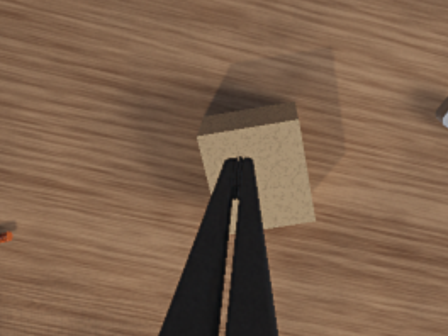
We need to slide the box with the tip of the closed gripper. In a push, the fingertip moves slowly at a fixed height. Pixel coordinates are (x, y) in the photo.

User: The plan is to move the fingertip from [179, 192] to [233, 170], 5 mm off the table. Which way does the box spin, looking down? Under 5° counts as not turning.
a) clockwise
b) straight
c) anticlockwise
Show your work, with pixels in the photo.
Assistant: In the photo, it goes mostly right.
The center of mass is at [258, 168]. Projected to the push's height, it's at [258, 161].
The push's line passes through the center of mass.
Pushing right, through the center of mass, slides it with almost no turn.
Answer: b
